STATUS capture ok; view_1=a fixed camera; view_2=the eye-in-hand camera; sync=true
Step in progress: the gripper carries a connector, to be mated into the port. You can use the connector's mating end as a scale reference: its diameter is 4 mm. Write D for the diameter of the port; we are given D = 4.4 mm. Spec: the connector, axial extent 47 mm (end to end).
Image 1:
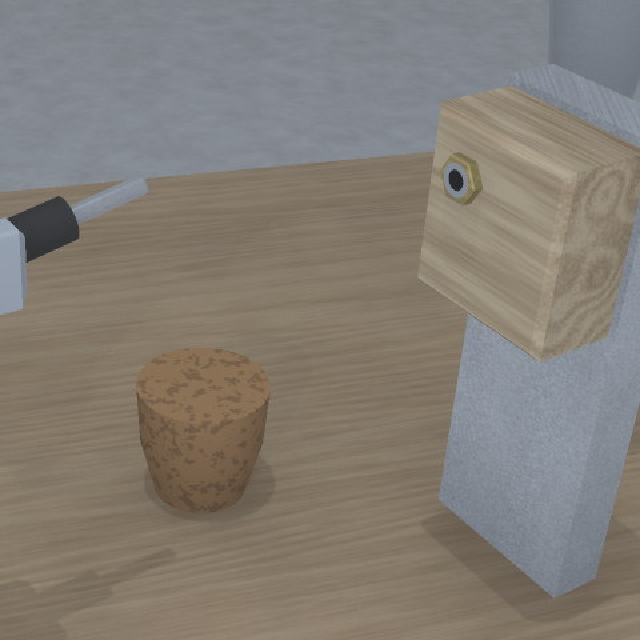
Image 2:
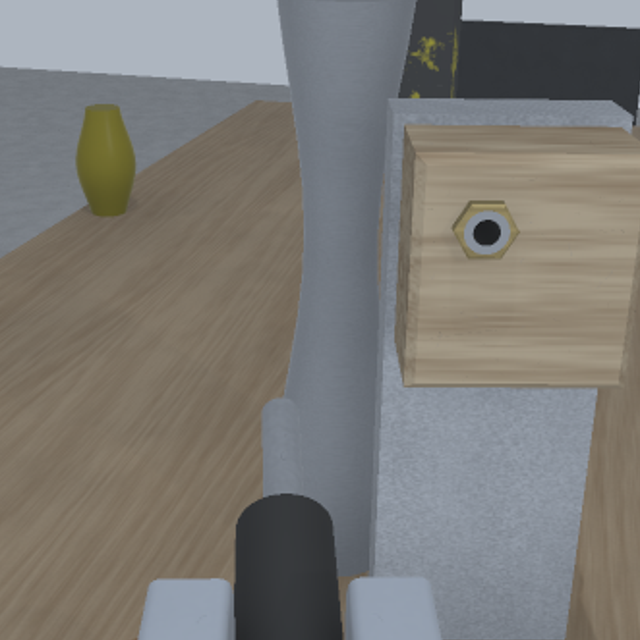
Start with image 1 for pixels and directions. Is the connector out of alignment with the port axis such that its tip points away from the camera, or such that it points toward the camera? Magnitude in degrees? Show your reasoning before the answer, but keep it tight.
If it were straight, the connector would be seen about 64° from end-on
It's seen about 67° from end-on
Its back end leans 67 - 64 = 3° away from the camera, so its tip points toward the camera
Answer: toward, 3 deg
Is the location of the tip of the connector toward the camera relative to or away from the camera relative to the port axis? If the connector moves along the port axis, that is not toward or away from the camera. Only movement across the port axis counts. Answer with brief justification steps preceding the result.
Image 1: tip at (144, 183), port at (455, 180)
Image 2: tip at (280, 408), port at (486, 232)
Let g be the gap along the axis, d the offset away from image 1's camera, and s the offset downward in image 1
s ≈ -14.4 mm
In image 1 it looks 59.4 mm out along the axis: 0.77 g + 0.64 d + 0.02 s = 59.4
In image 2 it looks -28.5 mm across the axis (right is positive): -1.0 d + 0.02 s = -28.5
Solving: g = 54.1 mm, d = 28.2 mm
Answer: away
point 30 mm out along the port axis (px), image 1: (336, 212)
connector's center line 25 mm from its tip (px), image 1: (35, 232)
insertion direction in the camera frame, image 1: [0.84, -0.26, 0.48]
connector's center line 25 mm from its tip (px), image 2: (286, 587)
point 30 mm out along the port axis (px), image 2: (525, 307)
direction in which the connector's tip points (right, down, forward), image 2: [-0.05, -0.52, 0.85]
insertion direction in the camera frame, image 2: [-0.01, -0.37, 0.93]
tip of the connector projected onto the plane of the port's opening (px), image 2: (287, 243)
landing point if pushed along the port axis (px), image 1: (359, 133)
